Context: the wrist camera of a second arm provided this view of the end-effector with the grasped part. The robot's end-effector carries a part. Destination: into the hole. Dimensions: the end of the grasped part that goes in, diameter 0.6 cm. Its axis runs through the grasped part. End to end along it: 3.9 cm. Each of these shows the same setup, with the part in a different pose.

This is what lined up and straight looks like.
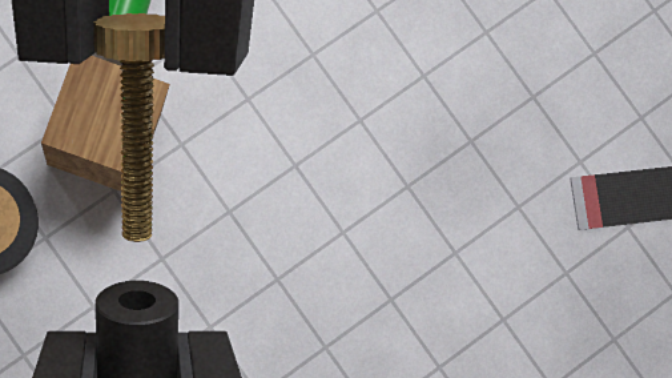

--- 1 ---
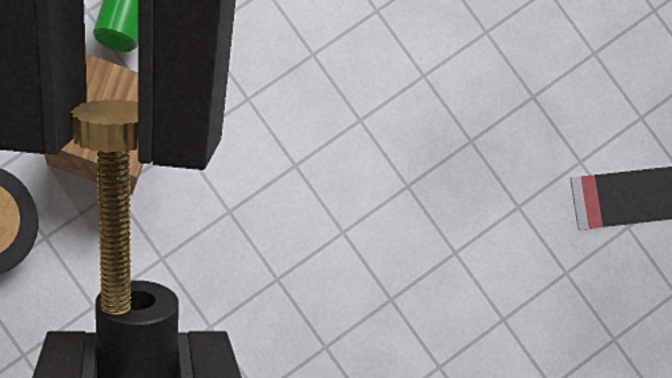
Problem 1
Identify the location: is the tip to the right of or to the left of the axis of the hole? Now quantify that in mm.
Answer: 4.2 mm left

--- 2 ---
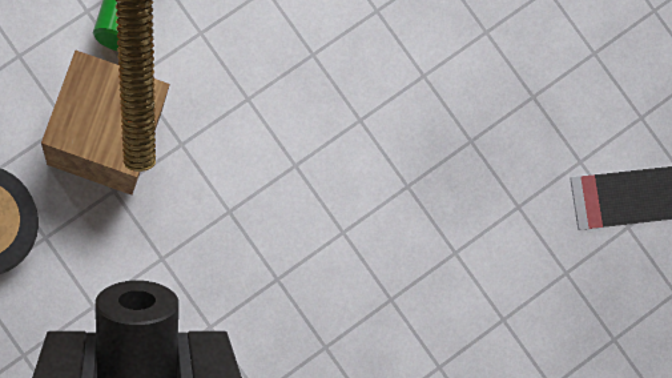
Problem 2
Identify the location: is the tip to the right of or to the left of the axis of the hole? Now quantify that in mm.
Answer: 0.5 mm right

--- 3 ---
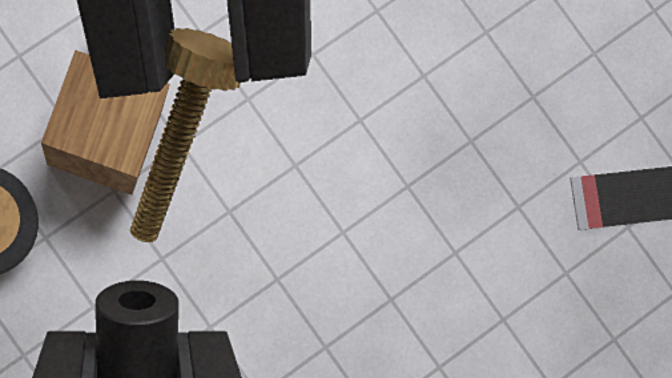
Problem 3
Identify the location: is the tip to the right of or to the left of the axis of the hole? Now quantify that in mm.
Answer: 1.2 mm right

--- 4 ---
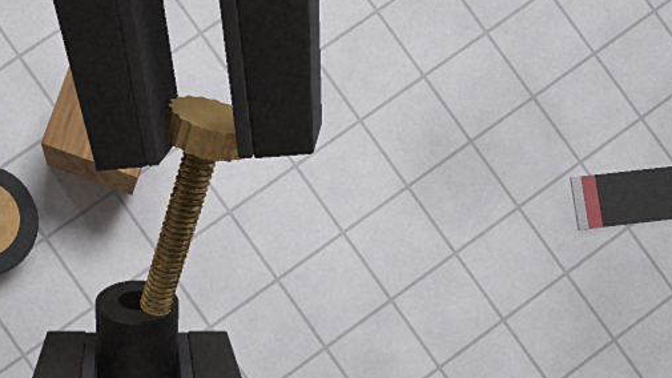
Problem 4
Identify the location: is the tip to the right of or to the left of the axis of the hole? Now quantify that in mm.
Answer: 3.4 mm right

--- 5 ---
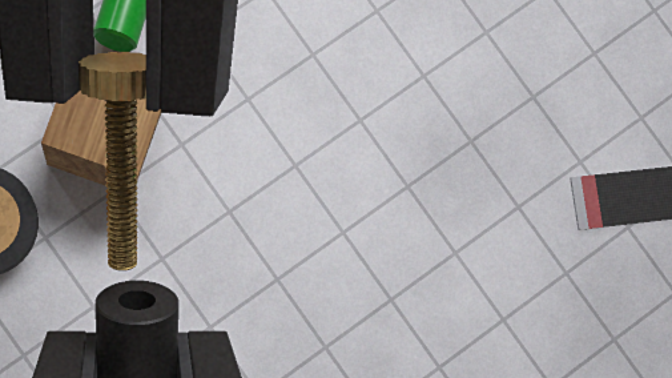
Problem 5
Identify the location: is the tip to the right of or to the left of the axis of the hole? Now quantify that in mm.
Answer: 2.8 mm left

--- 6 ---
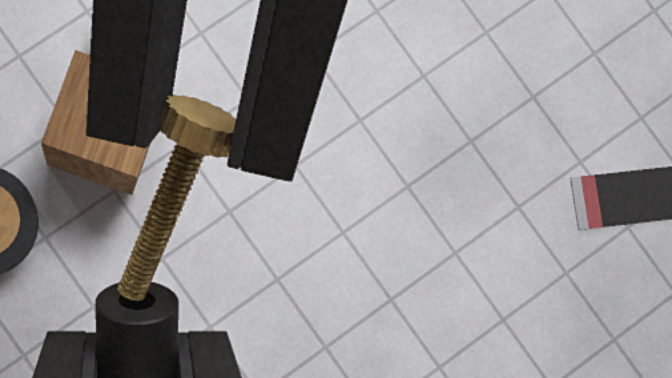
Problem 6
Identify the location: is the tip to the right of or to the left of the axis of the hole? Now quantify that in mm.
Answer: 1.2 mm left

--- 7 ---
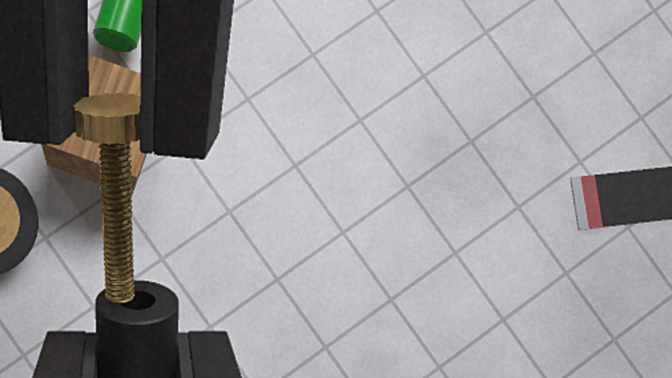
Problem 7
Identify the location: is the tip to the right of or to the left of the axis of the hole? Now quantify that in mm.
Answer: 3.4 mm left
